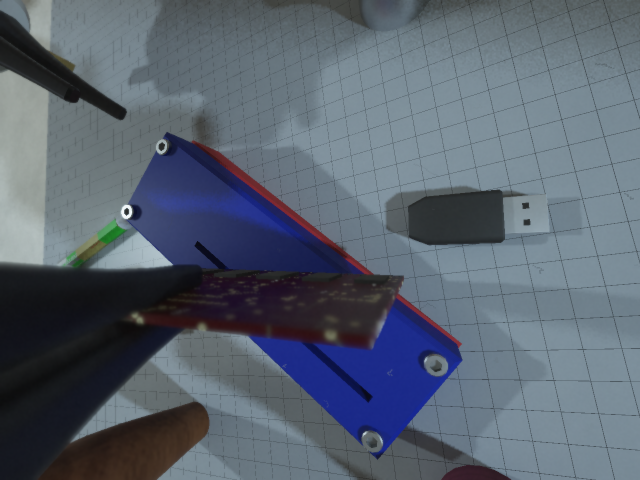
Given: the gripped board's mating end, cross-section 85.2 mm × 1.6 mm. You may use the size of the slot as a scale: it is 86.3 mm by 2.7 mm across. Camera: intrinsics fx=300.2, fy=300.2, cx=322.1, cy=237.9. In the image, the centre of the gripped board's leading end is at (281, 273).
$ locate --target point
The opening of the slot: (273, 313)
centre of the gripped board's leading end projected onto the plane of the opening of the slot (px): (281, 273)
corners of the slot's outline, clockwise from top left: (199, 242), (370, 394), (365, 400), (195, 247)
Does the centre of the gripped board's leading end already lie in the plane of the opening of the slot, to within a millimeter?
yes
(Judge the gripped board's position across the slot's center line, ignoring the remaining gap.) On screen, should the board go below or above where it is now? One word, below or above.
below
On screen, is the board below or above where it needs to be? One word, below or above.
above
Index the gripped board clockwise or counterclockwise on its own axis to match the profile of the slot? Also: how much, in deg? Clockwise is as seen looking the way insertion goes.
clockwise, 36 degrees
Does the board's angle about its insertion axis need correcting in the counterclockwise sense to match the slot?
No.
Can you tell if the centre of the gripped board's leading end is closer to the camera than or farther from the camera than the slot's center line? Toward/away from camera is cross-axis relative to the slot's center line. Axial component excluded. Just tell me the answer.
closer
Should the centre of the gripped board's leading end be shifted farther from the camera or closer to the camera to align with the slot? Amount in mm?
farther, 8 mm
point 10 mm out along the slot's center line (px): (259, 319)
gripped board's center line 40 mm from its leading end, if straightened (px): (203, 289)
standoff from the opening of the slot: 0 mm
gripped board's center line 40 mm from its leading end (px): (204, 289)
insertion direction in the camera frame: [0.32, 0.02, 0.95]
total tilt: 0 degrees
